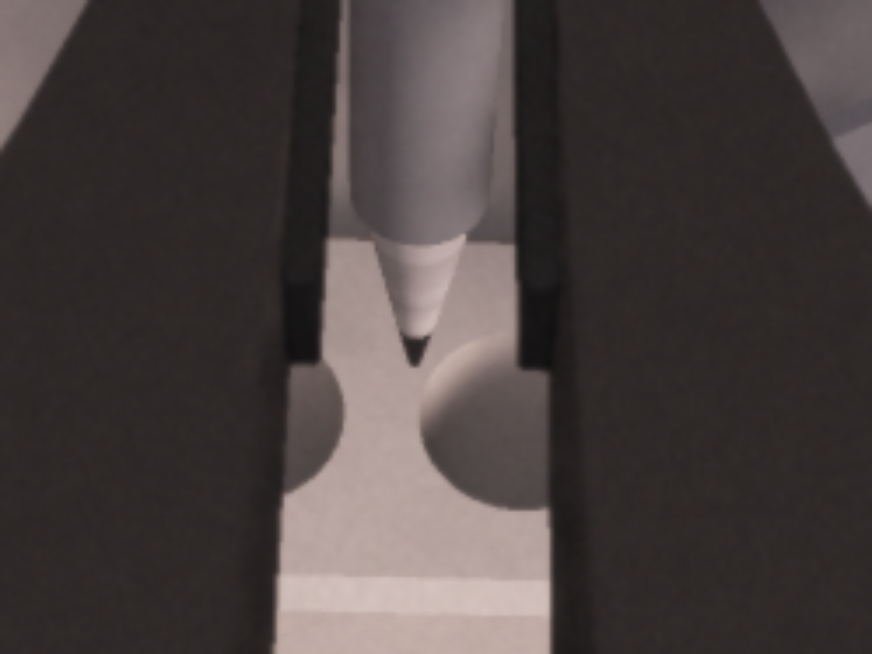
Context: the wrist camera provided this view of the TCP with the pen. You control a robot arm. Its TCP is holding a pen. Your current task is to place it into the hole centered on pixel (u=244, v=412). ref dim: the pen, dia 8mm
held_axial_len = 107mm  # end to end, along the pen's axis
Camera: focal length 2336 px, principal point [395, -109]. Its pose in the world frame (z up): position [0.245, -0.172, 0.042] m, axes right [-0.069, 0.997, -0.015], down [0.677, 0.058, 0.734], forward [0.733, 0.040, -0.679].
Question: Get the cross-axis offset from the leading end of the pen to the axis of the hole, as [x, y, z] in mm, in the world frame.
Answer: [0.5, -10.4, 3.2]
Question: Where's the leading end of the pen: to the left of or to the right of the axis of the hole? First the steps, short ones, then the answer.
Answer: Leading end at [414, 361], hole at [244, 412]
Gap along the axis ≈ 1.1 mm
Pushed straight in, it lands at [414, 370]
Its miss has a component of 169.7 px right
Scale that way ≈ 16.18 px/mm
Offset = 169.7 / 16.18 = 10.5 mm
Final answer: right
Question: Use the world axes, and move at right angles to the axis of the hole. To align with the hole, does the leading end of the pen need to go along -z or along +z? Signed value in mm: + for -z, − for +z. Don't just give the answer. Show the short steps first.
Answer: Move right ≈ -10.5 mm, along [-0.05, 1.00, -0.03]
Move to the far side ≈ -2.9 mm, along [0.00, -0.03, -1.00]
z: -10.5 × -0.03 + -2.9 × -1.0 = 3.2 mm
Final answer: -3.2
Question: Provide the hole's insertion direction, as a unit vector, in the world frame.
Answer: [1.00, 0.05, 0.00]
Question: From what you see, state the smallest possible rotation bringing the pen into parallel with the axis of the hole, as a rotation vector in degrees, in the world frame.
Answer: [0, 1, -1]
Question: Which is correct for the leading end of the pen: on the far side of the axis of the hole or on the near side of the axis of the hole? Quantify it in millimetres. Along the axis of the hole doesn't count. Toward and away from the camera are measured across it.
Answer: 2.9 mm to the far side
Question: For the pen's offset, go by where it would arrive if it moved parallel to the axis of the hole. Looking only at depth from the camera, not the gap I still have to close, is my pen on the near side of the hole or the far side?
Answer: It's on the far side.
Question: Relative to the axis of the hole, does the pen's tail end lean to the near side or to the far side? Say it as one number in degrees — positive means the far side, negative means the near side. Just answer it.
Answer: 1
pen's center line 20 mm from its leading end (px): [420, 163]
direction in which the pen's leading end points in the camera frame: [-0.01, 0.70, 0.72]
